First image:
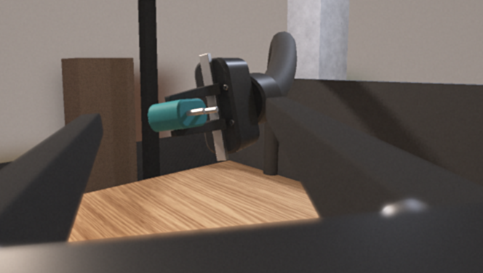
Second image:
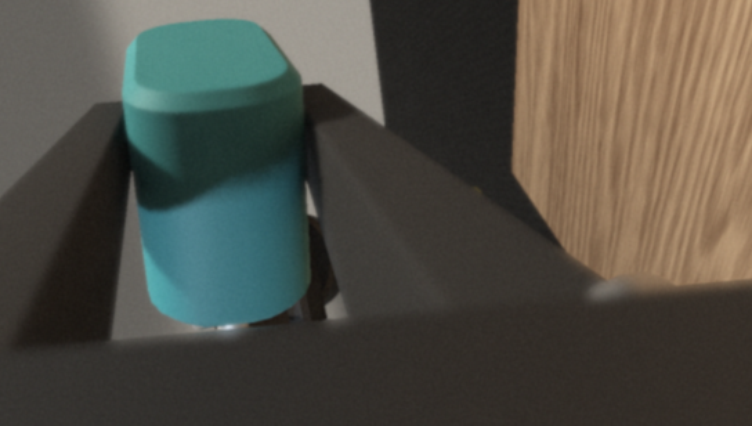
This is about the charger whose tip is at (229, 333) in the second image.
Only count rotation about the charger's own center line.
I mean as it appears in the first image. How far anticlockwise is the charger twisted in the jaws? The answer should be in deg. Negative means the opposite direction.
-3
